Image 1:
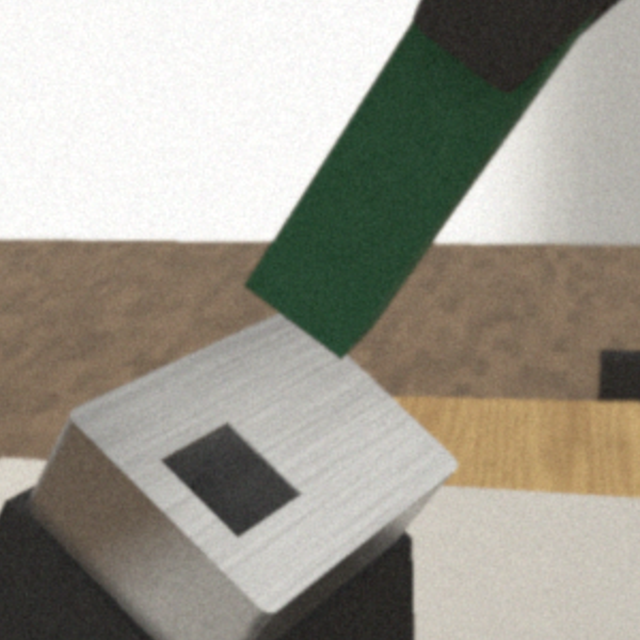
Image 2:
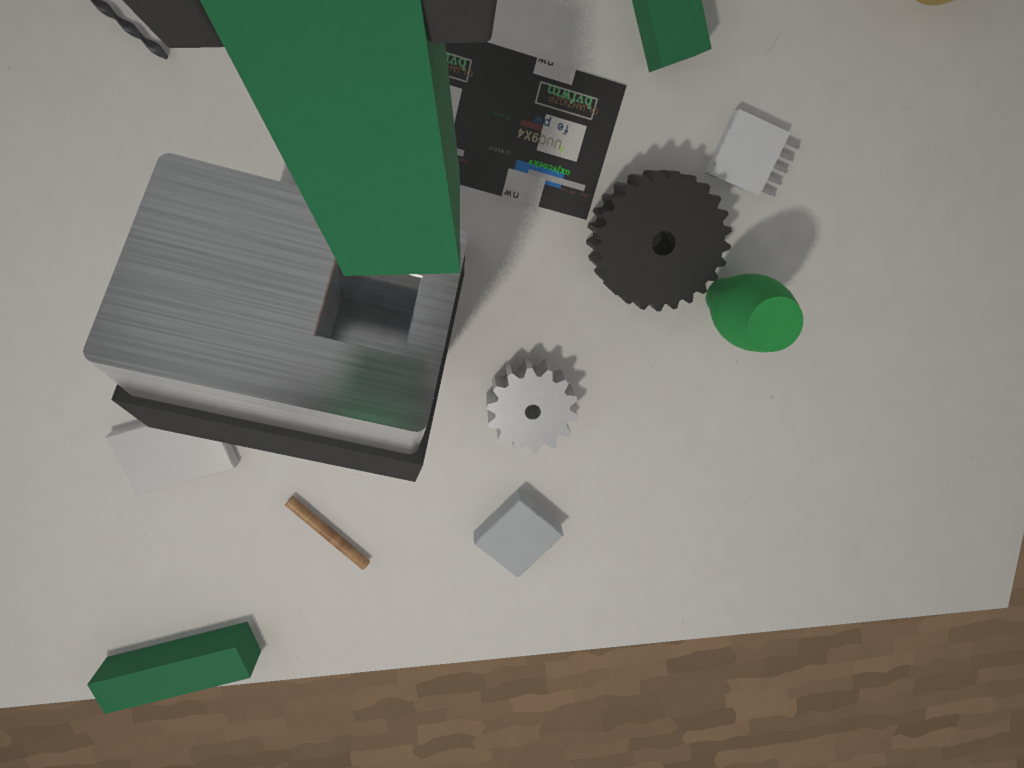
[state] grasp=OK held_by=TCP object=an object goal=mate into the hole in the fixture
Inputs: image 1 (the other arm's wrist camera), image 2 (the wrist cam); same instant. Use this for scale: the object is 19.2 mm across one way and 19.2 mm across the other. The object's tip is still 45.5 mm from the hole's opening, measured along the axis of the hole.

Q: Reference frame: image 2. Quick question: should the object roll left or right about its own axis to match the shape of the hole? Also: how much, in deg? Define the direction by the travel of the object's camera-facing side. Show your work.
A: Across its leading end, its midline runs from [346, 223] to [460, 221]
Matched to the hole, that would run from [348, 213] to [459, 231]
So it's rolled about 12° right
So: 12° left
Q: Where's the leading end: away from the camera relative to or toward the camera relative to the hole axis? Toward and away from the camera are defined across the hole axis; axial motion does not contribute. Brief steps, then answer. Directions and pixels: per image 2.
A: Image 2: leading end at [403, 222], hole at [369, 304]
Image 1: leading end at [311, 307], hole at [233, 477]
Let g be the gap along the axis, d the offset away from image 2's camera, and s the offset to the right in image 2
s ≈ 5.6 mm
In image 2 it looks 14.0 mm out along the axis: 0.39 g + 0.92 d - 0.04 s = 14.0
In image 1 it looks 30.3 mm out along the axis: 0.74 g - 0.09 d - 0.67 s = 30.3
Solving: g = 45.5 mm, d = -3.8 mm
So: toward
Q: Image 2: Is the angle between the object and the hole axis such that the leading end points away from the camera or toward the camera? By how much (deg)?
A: 0°
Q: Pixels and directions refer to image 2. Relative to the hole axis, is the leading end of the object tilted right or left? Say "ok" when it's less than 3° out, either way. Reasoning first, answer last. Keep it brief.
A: Leading end at [403, 222]
30 mm back along its center line: [368, 101]
If it were straight, that would be at [415, 103]
The difference has a component of 46.7 px left
At about 8.03 px/mm, that's 46.7 / 8.03 = 5.8 mm
Its rear end leans asin(5.8 / 30) = 11° that way, so its leading end points right
So: right
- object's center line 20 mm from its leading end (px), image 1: [377, 209]
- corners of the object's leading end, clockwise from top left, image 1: [242, 285], [283, 259], [373, 327], [341, 360]
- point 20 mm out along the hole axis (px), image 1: [278, 408]
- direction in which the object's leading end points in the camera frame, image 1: [-0.55, 0.70, 0.45]
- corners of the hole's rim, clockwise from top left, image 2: [337, 256], [421, 277], [403, 354], [315, 334]
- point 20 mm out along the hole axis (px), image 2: [370, 266]
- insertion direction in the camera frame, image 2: [-0.20, 0.27, 0.94]
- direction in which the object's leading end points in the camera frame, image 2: [0.00, 0.27, 0.96]
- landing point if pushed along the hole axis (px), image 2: [393, 321]
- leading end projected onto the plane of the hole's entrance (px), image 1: [202, 479]
